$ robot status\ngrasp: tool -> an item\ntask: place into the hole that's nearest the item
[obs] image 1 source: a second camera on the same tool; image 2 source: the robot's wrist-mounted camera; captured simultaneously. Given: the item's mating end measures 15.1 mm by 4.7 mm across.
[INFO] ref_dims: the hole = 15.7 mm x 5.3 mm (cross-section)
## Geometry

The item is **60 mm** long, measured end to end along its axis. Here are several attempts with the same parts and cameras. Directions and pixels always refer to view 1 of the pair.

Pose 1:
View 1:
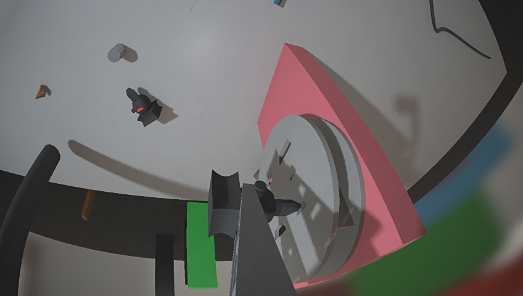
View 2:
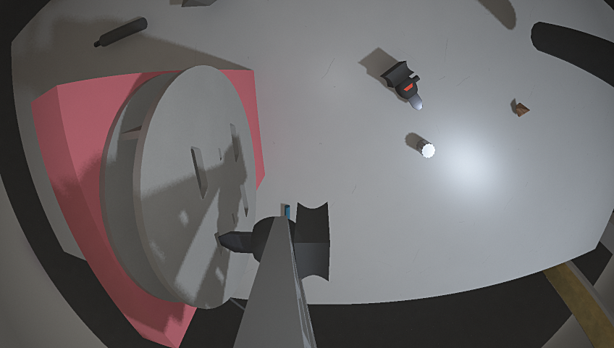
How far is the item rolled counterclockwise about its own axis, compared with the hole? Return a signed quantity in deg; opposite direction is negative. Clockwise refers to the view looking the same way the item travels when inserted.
9

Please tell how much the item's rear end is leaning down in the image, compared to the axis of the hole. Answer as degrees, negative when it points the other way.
-2

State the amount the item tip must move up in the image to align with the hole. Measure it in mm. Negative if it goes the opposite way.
-0.3

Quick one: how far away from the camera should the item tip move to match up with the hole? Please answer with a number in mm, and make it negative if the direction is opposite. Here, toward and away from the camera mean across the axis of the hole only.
-1.5
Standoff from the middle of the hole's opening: 0.2 mm

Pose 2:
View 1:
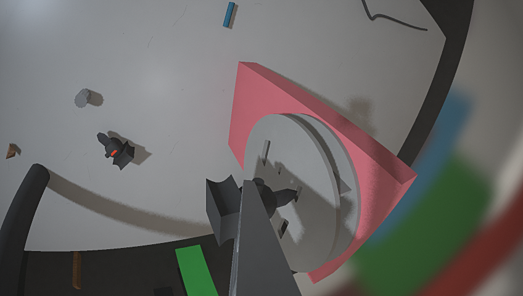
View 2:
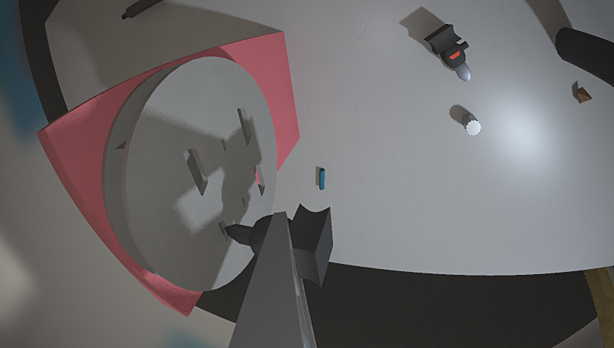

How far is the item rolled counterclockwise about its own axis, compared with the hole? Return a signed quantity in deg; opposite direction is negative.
0

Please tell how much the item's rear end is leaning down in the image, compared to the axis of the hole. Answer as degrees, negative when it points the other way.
0

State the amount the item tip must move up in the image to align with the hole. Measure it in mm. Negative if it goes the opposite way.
0.0

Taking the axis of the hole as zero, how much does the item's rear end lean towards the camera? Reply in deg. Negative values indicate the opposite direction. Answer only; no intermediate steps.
0

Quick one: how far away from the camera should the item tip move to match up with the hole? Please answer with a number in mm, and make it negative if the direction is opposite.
0.0
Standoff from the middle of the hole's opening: 1.5 mm

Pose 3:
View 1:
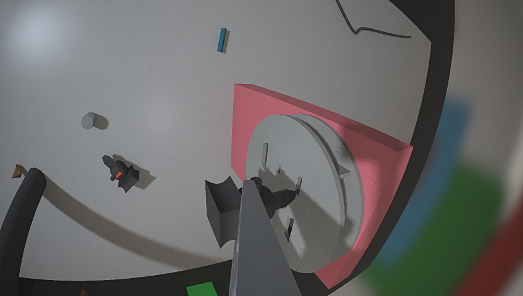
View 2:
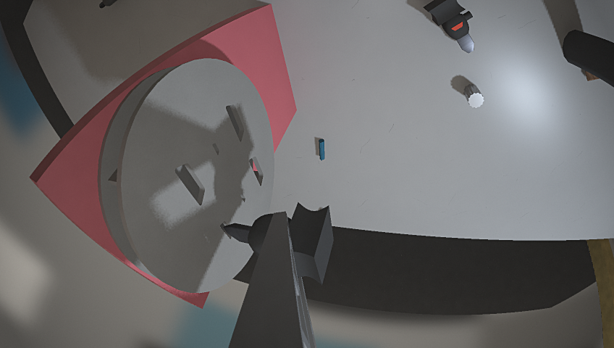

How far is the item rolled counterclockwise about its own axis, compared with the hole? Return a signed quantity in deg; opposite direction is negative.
-4

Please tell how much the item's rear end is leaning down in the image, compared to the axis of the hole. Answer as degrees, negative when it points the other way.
0

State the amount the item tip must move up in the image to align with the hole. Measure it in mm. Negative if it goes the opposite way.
5.8

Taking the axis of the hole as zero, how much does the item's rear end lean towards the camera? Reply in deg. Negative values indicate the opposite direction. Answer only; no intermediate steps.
0
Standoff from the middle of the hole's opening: 3.3 mm
